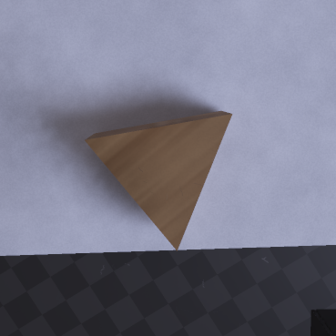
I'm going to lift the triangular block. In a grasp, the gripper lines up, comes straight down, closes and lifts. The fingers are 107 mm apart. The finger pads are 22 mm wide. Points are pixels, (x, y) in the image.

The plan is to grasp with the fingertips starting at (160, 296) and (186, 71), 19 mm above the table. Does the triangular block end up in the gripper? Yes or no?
Yes
